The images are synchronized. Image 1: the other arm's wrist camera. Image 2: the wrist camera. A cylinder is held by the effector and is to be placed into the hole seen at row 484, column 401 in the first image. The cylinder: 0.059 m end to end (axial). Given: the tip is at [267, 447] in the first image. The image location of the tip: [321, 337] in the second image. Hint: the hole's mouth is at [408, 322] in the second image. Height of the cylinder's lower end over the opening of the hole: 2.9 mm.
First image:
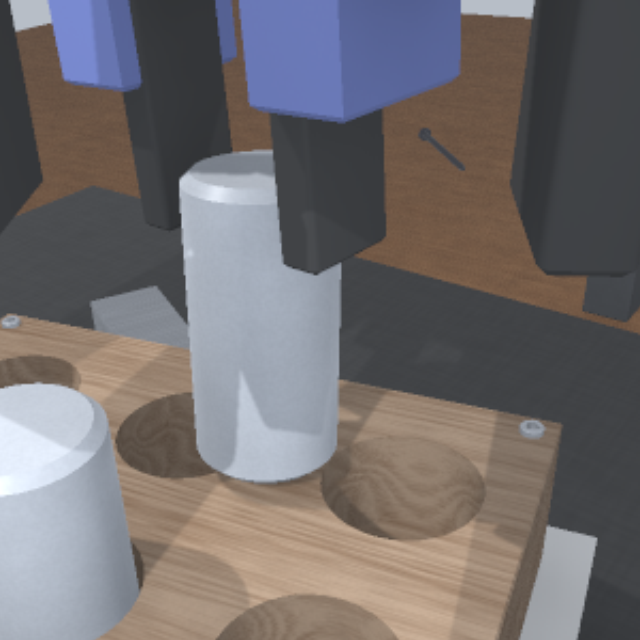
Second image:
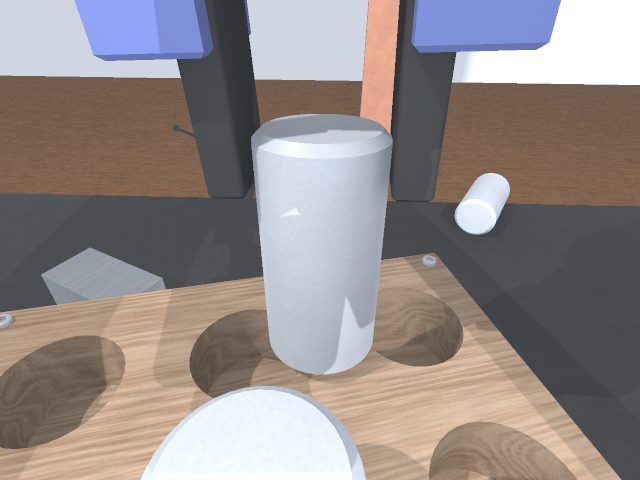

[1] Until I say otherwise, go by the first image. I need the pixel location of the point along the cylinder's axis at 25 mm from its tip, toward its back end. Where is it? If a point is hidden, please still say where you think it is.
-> [264, 341]
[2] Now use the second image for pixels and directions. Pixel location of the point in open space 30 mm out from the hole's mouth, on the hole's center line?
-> [425, 243]
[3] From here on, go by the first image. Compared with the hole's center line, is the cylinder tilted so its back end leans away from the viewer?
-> yes
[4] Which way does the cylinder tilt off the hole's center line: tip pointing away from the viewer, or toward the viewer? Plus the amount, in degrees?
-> 4° toward
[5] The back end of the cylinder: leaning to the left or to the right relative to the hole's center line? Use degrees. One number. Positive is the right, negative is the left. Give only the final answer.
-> 2
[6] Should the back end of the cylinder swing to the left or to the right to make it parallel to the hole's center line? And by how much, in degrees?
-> 2° left
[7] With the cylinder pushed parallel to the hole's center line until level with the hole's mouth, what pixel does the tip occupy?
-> [267, 458]
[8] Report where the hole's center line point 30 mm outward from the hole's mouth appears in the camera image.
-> [406, 356]
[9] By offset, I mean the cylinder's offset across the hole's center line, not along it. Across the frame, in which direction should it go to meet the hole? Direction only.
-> right
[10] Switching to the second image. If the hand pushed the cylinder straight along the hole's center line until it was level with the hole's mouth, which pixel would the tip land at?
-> [321, 344]
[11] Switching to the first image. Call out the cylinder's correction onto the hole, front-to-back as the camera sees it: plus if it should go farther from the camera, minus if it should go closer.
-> -9 mm
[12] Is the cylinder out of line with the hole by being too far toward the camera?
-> No
